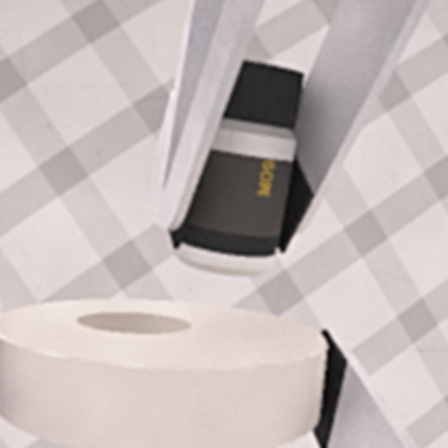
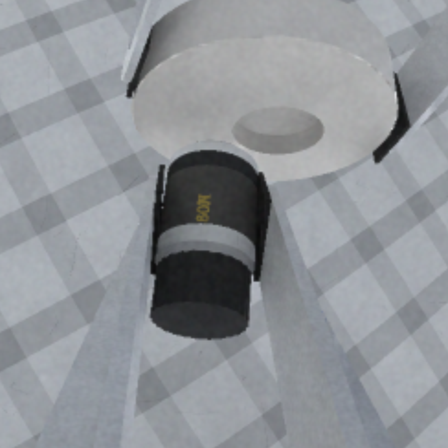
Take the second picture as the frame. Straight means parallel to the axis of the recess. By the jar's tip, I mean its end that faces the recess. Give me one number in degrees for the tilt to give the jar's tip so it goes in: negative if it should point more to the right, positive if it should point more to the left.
+2°

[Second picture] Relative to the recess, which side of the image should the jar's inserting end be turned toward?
Left

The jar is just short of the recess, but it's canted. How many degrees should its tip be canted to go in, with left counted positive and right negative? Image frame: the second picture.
+2°

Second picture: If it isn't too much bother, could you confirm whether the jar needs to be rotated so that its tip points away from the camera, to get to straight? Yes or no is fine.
No

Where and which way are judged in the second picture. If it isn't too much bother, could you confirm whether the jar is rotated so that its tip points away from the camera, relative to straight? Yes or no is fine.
Yes

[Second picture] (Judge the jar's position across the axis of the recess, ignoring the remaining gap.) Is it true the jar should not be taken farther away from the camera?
No

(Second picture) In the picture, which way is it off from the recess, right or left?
left

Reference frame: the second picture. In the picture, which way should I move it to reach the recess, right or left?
right

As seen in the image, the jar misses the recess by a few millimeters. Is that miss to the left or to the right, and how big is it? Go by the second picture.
To the left, 16.7 mm
